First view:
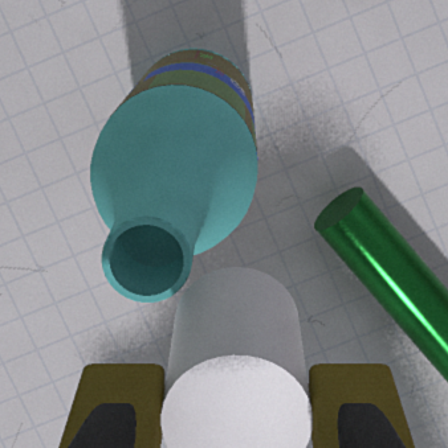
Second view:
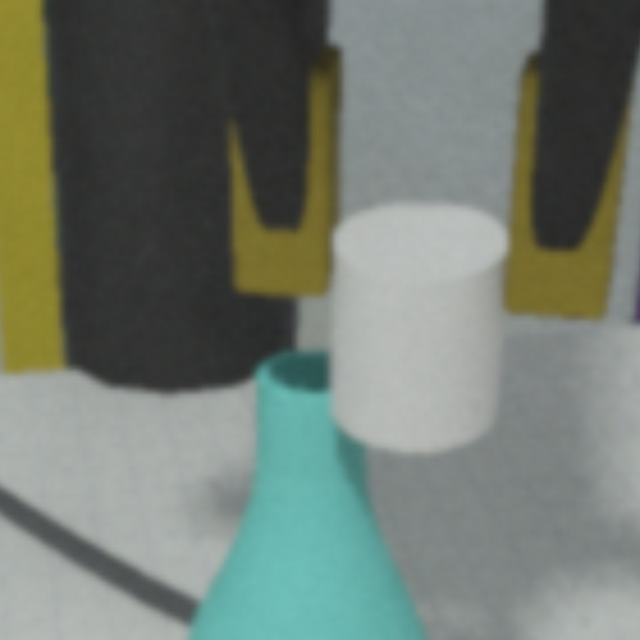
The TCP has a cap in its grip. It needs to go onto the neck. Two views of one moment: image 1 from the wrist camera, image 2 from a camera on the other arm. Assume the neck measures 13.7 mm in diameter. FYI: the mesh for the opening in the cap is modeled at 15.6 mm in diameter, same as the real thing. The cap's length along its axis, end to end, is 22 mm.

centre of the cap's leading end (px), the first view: [236, 322]
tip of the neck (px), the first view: [146, 260]
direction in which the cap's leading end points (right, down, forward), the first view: [0.00, -0.23, 0.97]
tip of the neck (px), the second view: [313, 372]
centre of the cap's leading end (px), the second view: [412, 409]
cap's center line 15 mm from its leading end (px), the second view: [417, 294]
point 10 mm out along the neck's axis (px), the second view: [314, 297]
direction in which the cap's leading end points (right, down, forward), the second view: [0.10, 0.82, 0.56]
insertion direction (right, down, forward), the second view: [0.07, 0.87, 0.48]
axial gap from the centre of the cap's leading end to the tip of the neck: 1.0 mm
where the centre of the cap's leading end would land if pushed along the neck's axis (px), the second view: [412, 417]
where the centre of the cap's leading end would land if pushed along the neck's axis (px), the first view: [236, 318]
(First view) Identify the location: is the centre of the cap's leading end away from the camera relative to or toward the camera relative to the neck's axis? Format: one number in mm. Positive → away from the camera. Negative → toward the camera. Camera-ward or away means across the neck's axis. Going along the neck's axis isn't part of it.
7.2
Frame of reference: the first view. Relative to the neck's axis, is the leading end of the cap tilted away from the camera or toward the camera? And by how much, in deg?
6 deg toward
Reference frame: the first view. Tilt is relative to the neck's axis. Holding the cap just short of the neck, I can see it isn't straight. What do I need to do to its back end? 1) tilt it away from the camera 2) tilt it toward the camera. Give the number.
2
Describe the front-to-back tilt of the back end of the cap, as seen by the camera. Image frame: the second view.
Leaning toward the camera
